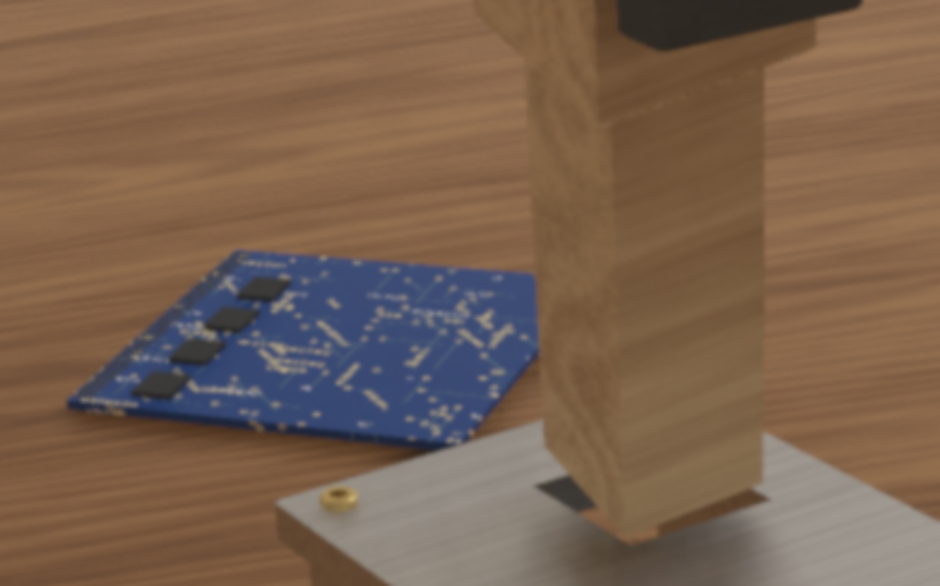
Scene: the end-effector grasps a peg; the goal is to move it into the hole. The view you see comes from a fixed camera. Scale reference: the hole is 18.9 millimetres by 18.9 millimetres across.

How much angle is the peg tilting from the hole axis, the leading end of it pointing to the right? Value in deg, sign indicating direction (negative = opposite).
-1
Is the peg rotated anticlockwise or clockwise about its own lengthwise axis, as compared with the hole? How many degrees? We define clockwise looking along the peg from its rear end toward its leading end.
Clockwise, 5°
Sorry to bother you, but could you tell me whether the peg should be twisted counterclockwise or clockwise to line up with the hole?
Counterclockwise
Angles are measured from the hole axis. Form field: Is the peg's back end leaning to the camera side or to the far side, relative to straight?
The back end leans 17° to the camera side.
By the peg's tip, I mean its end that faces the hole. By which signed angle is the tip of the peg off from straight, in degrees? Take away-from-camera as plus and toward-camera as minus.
+17°
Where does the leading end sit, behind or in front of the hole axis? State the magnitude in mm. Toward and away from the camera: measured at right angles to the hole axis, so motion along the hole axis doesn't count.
In front, 0.7 mm
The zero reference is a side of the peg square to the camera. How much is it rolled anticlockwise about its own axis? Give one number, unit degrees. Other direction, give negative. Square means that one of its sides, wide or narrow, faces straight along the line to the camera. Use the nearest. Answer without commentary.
31
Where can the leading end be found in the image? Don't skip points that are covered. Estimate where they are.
[652, 469]
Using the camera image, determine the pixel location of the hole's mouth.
[650, 492]
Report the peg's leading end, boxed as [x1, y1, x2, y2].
[554, 406, 753, 535]
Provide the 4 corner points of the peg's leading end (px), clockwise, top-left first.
[554, 453], [675, 406], [753, 486], [628, 535]
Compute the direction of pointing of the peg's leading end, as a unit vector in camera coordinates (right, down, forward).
[0.17, 0.80, 0.57]
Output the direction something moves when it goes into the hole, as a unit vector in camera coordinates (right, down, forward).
[0.12, 0.94, 0.32]
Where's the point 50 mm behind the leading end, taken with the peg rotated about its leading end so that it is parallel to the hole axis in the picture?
[634, 47]
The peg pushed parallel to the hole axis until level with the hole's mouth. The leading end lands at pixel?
[653, 495]
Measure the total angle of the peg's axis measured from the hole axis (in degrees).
17°
